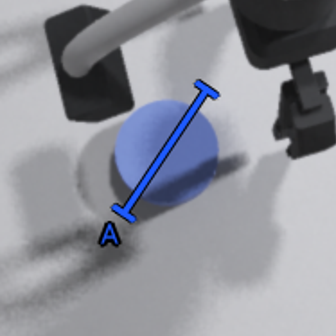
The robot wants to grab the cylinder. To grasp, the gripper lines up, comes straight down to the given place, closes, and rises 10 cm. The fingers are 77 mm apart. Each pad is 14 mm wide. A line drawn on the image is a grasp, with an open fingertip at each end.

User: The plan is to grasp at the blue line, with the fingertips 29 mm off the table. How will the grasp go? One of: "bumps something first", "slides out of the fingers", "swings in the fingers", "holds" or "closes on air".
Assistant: closes on air
